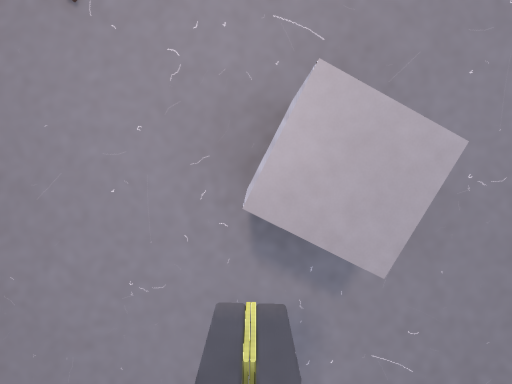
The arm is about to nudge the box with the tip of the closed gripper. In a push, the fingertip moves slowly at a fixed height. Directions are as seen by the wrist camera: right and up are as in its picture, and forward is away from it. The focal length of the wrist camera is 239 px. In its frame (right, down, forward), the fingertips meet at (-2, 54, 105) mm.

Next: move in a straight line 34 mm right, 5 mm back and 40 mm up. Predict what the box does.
It slides, and turns counterclockwise by about 20° (seen from above).

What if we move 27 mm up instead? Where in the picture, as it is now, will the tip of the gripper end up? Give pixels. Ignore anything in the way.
(250, 253)

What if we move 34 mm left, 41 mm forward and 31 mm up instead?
(196, 230)

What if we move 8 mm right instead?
(268, 315)
